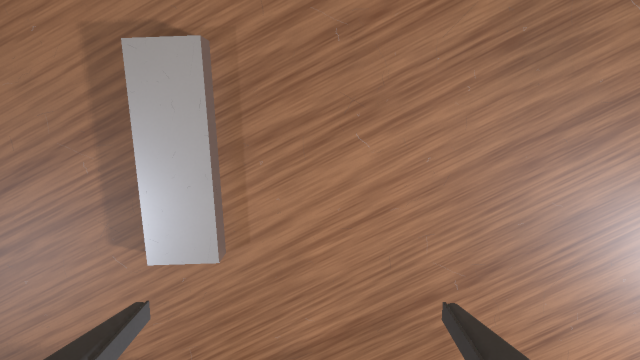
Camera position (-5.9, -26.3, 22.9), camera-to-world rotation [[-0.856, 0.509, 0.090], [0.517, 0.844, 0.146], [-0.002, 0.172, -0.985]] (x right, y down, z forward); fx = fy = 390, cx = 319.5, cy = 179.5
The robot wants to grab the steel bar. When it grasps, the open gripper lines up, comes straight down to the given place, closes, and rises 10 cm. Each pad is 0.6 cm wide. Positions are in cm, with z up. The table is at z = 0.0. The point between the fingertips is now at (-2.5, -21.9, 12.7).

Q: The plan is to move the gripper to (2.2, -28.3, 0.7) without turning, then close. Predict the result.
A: It's held firmly, and lifts cleanly.

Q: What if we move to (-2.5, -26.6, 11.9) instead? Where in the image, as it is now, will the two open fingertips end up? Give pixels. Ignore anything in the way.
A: (66, 164) and (355, 165)
